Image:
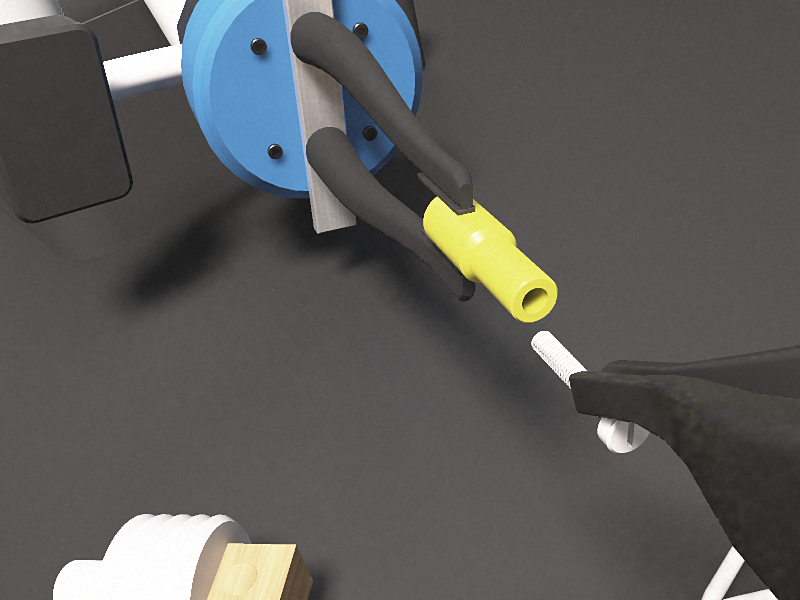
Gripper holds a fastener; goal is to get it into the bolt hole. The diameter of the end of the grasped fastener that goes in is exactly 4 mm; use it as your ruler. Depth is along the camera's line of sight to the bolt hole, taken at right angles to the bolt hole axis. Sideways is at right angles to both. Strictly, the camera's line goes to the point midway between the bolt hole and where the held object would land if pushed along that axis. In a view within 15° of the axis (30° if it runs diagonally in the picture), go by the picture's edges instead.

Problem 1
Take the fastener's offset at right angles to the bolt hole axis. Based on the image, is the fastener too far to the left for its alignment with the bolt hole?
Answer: Yes
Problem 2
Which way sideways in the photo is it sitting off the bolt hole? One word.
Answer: left
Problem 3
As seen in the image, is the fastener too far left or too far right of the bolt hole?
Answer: Too far left
